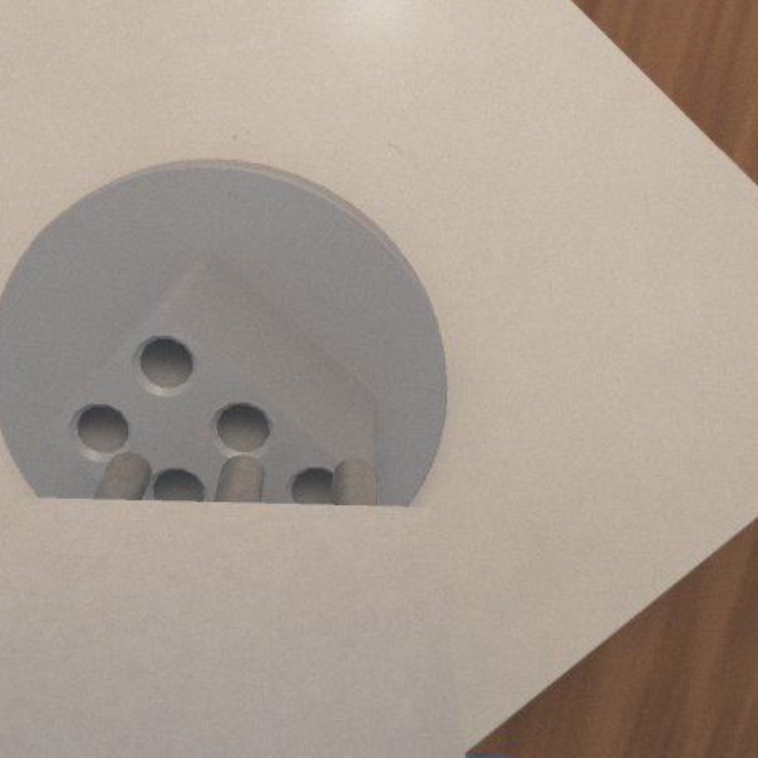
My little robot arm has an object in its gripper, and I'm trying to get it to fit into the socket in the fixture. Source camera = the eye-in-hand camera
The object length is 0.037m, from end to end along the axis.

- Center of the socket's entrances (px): [208, 464]
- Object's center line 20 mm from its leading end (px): [207, 699]
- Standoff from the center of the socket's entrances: 7.5 mm
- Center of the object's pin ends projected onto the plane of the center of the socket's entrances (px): [255, 477]
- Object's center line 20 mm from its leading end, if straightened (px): [191, 687]

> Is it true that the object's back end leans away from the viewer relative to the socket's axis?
Yes

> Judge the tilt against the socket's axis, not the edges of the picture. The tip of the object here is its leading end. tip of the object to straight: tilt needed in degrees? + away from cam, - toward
+2°

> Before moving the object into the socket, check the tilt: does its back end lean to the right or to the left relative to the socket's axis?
Right

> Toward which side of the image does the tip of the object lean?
Left

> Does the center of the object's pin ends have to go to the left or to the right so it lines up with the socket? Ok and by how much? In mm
Left, 5.8 mm

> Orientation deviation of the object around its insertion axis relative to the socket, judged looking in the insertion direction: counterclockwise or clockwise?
counterclockwise

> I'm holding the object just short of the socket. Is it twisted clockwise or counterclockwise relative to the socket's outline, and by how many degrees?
Counterclockwise, 40 degrees.

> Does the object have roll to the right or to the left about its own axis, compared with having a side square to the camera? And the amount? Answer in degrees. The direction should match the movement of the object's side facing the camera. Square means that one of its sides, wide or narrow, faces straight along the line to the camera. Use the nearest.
Left, 9°
